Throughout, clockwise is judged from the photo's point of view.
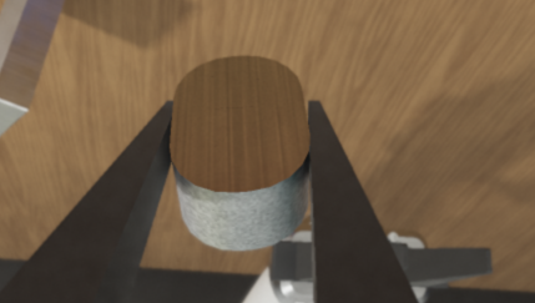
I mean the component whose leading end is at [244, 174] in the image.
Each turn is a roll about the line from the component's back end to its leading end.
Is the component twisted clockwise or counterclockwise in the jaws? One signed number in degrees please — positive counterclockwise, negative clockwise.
6
